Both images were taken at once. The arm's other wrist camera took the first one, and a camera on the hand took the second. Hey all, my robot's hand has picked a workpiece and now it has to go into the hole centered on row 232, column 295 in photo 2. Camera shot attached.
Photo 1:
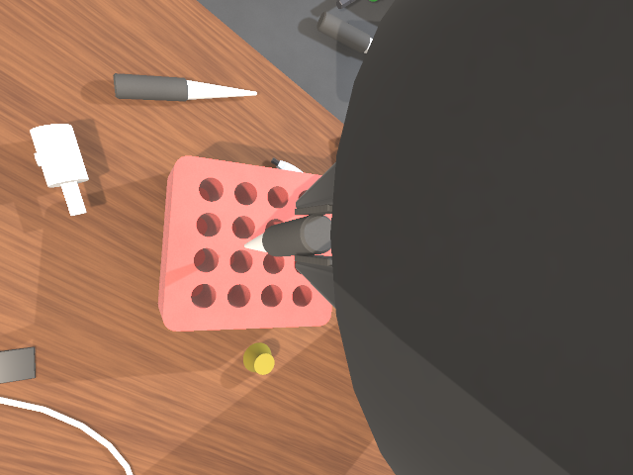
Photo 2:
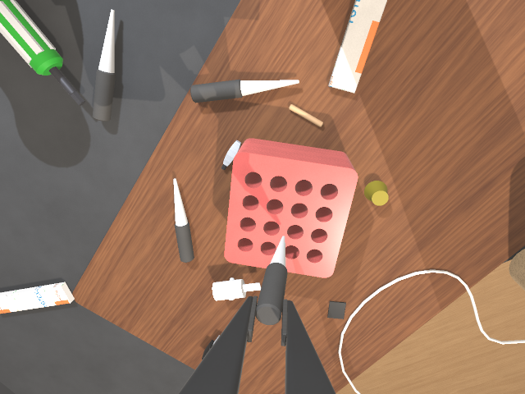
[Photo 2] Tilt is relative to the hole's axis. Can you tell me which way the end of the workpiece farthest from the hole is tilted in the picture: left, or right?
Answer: Left
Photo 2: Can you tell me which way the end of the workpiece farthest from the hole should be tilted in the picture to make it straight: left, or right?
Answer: Right
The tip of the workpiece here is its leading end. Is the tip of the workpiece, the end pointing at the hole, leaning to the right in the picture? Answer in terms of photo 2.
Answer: Yes
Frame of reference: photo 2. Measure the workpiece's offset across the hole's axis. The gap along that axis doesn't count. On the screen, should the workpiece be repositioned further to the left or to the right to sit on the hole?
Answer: It should be repositioned further to the right.
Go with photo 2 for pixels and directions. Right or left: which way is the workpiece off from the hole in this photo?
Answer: It's off to the left.
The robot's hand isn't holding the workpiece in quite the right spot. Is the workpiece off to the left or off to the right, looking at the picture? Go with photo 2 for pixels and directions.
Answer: It's off to the left.
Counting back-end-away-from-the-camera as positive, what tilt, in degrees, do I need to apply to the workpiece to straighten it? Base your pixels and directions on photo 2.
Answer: 2.0 degrees
